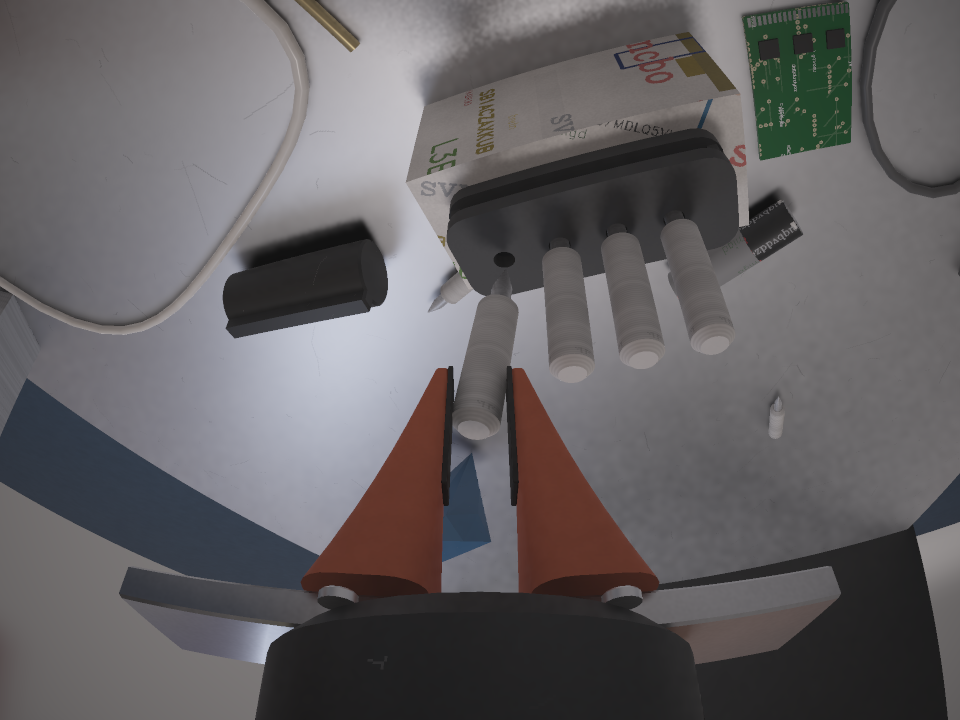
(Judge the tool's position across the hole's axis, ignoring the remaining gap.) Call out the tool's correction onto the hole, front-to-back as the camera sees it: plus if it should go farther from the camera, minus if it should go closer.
+1.9 mm
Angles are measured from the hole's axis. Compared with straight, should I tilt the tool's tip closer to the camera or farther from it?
Closer to the camera.
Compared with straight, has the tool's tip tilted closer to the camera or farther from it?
Farther from the camera.
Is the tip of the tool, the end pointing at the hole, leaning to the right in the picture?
Yes
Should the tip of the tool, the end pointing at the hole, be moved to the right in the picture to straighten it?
No
